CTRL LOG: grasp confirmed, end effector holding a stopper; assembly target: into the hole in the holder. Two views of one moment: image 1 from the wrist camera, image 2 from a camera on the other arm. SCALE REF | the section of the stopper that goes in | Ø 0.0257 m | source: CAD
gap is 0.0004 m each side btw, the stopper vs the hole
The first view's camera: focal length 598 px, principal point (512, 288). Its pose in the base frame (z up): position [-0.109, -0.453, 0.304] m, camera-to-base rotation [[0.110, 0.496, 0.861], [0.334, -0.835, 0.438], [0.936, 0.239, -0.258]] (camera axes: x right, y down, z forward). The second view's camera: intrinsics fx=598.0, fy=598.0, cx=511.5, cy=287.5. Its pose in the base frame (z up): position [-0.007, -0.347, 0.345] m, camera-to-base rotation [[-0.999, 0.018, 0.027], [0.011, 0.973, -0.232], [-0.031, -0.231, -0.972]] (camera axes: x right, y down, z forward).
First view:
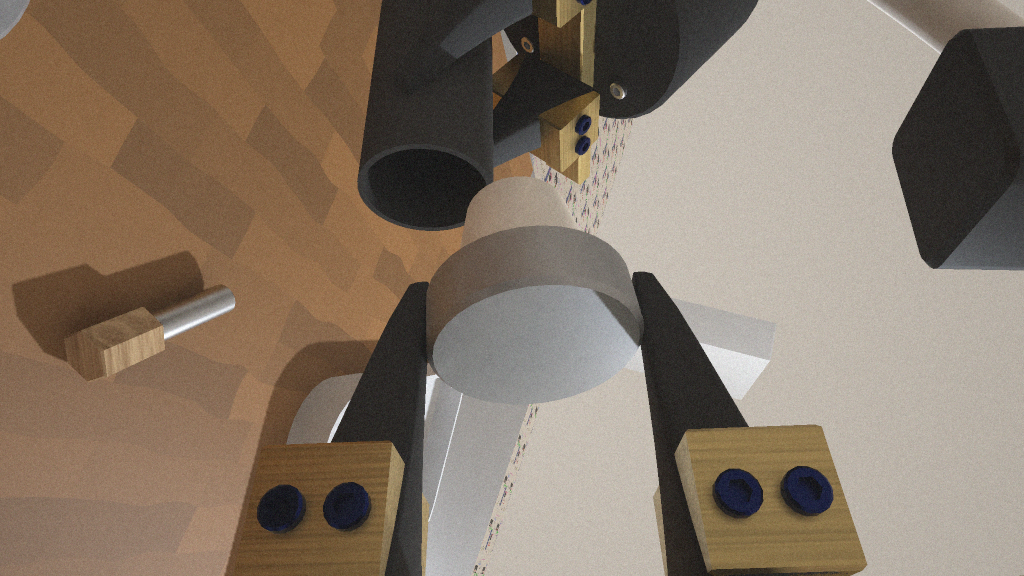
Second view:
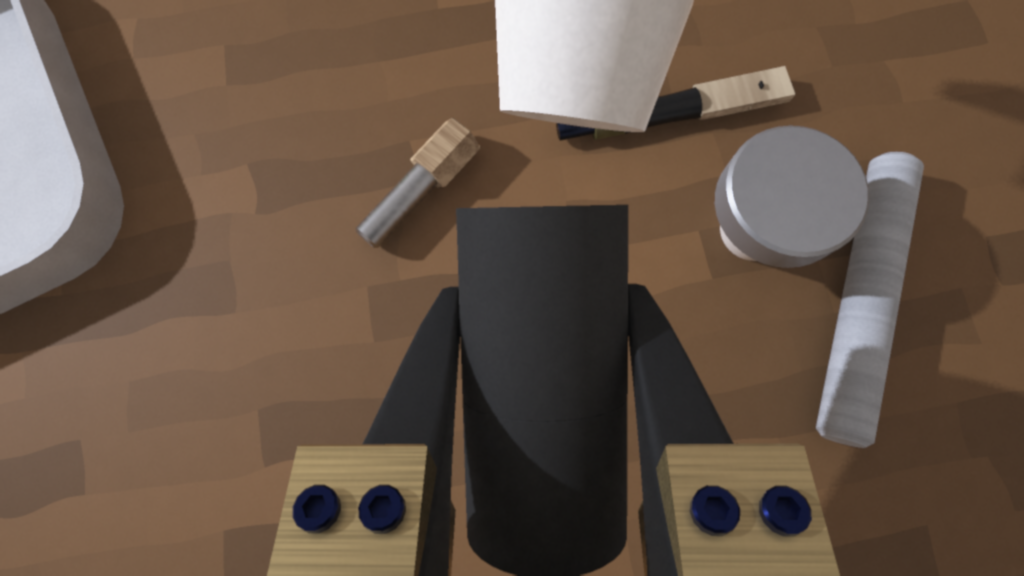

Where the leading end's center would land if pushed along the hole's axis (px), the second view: (572, 205)
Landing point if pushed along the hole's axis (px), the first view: (514, 171)
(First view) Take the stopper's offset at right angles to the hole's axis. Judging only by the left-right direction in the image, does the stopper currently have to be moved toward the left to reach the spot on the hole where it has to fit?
Yes
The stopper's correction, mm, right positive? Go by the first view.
-18.7 mm
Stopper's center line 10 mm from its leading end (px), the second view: (584, 44)
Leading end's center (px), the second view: (571, 121)
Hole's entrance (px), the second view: (541, 206)
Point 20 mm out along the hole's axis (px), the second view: (539, 86)
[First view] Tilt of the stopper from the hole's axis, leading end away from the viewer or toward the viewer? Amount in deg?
10° away
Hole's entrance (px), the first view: (426, 191)
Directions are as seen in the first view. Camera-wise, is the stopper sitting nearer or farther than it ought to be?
nearer
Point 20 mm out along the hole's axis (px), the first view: (421, 269)
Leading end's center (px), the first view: (516, 215)
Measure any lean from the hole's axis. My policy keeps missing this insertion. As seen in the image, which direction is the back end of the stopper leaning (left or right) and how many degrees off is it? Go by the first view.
Right, 4 degrees
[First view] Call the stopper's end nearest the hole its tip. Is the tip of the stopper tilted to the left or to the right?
The tip is tilted to the left.
